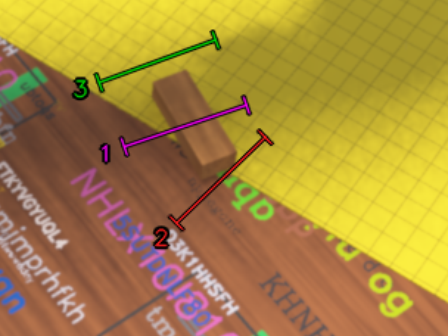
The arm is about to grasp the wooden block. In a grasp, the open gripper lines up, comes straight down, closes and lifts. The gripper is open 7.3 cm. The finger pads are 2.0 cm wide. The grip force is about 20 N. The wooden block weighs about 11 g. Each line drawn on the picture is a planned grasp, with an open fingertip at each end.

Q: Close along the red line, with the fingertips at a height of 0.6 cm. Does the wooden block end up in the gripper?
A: No.
